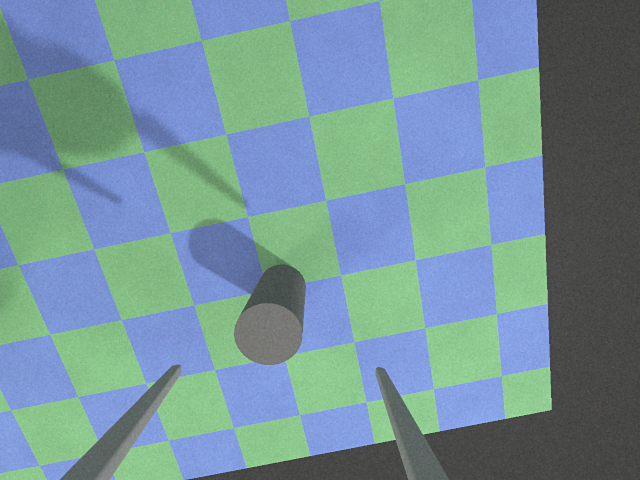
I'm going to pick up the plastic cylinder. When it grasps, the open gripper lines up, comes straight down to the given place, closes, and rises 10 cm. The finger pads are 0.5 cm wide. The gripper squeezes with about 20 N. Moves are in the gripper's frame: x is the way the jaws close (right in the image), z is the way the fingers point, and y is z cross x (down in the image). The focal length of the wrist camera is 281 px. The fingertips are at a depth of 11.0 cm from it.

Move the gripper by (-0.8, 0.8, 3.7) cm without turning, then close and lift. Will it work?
No.

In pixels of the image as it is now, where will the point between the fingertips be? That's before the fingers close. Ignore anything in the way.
(272, 337)

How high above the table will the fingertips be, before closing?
7.1 cm

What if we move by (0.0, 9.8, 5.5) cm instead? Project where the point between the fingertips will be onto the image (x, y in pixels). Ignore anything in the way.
(289, 447)

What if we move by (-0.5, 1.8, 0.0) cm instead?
(267, 408)
